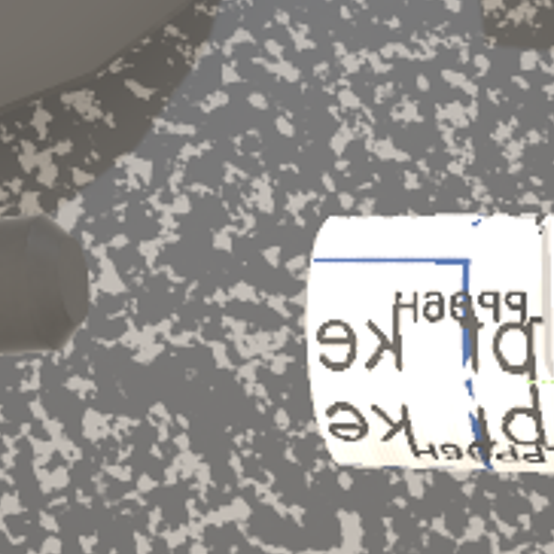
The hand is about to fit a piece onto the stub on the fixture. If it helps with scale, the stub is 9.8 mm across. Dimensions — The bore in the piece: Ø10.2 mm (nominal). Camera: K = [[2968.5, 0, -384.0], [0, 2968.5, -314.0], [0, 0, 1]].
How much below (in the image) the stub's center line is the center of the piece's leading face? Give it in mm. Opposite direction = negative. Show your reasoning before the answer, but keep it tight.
Leading end at [335, 339], stub at [74, 279]
Gap along the axis ≈ 19.1 mm
Pushed straight on, it lands at [66, 360]
Its miss has a component of 79.7 px toward the bottom of the picture
Scale that way ≈ 14.5 px/mm
Offset = 79.7 / 14.5 = 5.5 mm
=> 5.5

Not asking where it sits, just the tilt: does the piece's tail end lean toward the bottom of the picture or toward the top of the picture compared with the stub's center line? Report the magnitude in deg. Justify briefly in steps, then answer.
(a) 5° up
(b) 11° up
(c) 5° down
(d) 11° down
Leading end at [335, 339]
10 mm back along its center line: [487, 341]
If it were straight, that would be at [485, 328]
The difference has a component of 13.9 px toward the bottom of the picture
At about 15.7 px/mm, that's 13.9 / 15.7 = 0.9 mm
Its tail end leans asin(0.9 / 10) = 5° that way, so its leading end points toward the top of the picture
=> c

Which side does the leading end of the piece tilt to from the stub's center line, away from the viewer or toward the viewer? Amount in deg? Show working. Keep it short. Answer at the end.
If it were straight, the piece would be seen about 75° from end-on
It's seen about 77° from end-on
Its tail end leans 77 - 75 = 2° away from the viewer, so its leading end points toward the viewer
=> toward, 2°

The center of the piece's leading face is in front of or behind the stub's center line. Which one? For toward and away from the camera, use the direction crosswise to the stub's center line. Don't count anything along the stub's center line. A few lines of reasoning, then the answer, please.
Leading end at [335, 339], stub at [74, 279]
Gap along the axis ≈ 19.1 mm
Pushed straight on, it lands at [66, 360]
Its miss has a component of 16.7 px toward the viewer
Scale that way ≈ 4.89 px/mm
Offset = 16.7 / 4.89 = 3.4 mm
=> in front

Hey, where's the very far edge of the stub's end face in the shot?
[89, 278]

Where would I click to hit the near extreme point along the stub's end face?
[59, 280]

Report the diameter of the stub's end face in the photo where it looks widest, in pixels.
89 px

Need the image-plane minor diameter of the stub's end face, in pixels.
30 px

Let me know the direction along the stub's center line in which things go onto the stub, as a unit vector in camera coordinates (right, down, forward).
[-0.88, 0.17, 0.45]

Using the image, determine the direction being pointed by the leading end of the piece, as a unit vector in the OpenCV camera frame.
[-0.89, 0.08, 0.44]

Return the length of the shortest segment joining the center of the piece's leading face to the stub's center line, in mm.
6.5 mm
